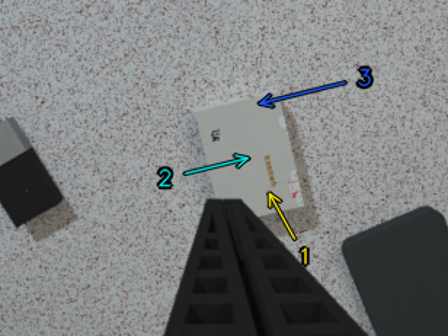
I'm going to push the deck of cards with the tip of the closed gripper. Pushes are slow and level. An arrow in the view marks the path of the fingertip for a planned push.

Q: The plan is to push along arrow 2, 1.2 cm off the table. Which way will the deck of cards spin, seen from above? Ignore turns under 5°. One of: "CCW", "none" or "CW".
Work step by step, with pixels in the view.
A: The push goes from (184, 173) to (247, 158).
In the view, it goes mostly right.
The center of mass is at (248, 156).
The push's line passes through the center of mass.
Pushing right, through the center of mass, slides it with almost no turn.
Answer: none
